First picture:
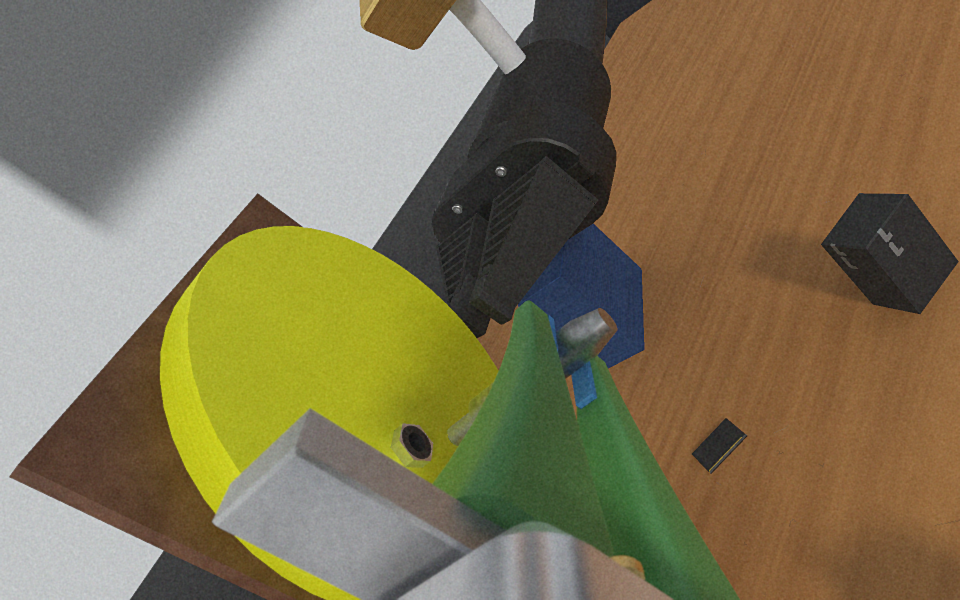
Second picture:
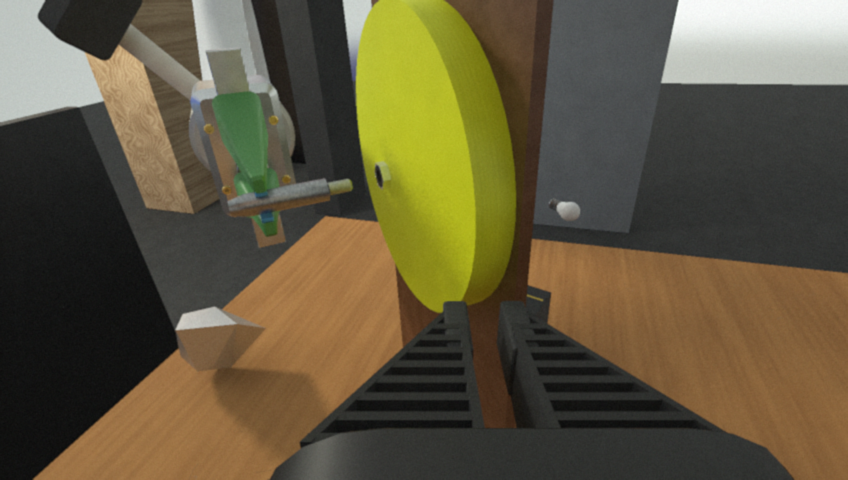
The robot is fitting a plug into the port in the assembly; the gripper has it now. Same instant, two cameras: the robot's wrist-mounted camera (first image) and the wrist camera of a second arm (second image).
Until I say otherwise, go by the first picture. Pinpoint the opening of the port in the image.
(416, 442)

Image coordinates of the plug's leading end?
(453, 438)

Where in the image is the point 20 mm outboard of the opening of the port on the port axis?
(466, 402)

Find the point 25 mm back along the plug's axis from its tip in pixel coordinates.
(523, 384)

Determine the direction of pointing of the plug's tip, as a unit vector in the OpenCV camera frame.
[-0.68, 0.61, 0.42]

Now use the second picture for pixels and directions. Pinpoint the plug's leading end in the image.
(351, 184)

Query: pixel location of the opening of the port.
(378, 176)

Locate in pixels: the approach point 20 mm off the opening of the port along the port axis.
(334, 185)

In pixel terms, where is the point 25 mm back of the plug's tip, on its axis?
(294, 195)

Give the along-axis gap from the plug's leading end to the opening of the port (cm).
1.18

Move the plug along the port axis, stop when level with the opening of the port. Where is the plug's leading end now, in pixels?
(376, 179)

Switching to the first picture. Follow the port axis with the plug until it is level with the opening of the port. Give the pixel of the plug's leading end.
(423, 461)

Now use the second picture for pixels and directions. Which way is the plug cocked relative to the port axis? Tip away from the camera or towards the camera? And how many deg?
0°

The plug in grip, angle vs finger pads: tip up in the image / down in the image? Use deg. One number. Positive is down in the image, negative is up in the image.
0

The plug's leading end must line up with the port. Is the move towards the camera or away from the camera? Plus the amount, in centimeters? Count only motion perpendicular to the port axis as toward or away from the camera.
0.55 cm towards

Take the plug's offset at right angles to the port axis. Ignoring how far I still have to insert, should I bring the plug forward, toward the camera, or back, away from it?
I should bring it forward.
